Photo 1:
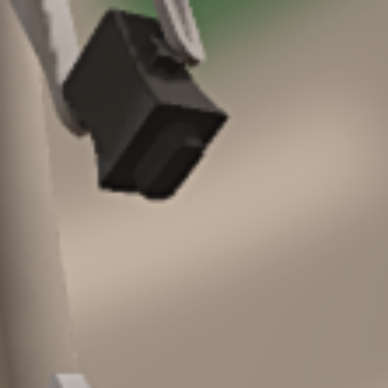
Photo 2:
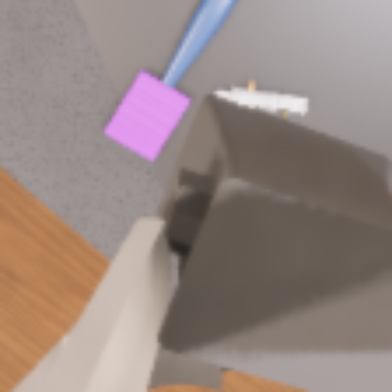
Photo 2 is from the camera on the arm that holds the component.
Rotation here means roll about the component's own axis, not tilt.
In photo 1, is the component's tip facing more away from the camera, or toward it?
toward
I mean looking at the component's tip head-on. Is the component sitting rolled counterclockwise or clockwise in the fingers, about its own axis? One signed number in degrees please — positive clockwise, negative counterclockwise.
-21
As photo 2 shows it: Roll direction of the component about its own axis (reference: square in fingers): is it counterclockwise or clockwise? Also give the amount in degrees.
21° clockwise
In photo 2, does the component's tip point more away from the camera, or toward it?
away
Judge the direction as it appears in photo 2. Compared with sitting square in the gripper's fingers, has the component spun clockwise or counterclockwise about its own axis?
clockwise
